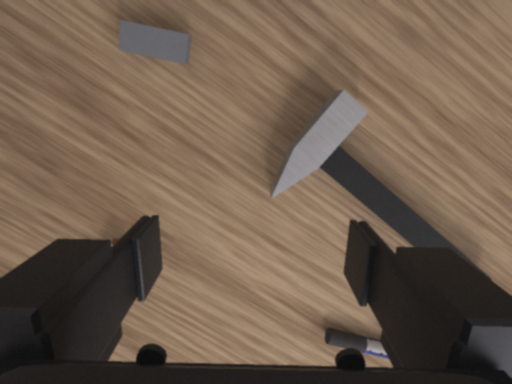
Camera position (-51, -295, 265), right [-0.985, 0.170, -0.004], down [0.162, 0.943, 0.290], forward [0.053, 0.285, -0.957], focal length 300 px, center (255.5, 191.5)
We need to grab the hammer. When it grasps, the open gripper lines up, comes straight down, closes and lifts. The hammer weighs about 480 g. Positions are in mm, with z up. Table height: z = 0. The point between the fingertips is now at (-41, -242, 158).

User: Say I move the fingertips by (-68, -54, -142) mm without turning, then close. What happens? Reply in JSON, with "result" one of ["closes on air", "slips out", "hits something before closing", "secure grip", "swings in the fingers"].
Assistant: {"result": "slips out"}

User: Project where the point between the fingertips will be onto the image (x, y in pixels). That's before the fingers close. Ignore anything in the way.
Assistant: (329, 86)

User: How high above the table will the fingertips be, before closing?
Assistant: 16 mm
